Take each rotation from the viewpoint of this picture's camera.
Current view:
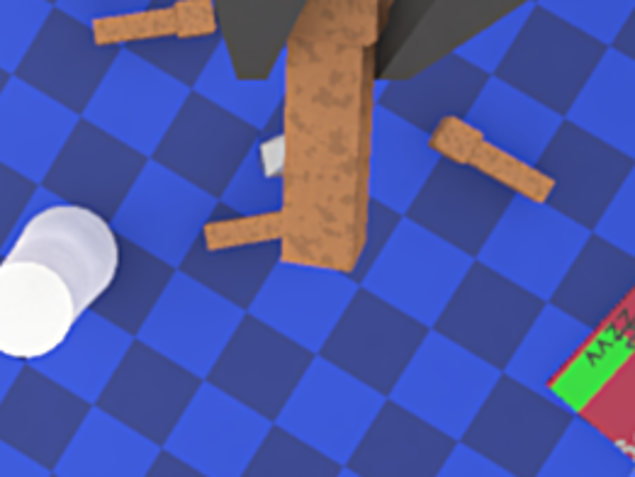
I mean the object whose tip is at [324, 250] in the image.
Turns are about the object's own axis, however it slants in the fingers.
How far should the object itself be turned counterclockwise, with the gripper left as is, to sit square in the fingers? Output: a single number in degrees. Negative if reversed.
26
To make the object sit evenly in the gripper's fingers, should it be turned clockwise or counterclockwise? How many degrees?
counterclockwise, 26°
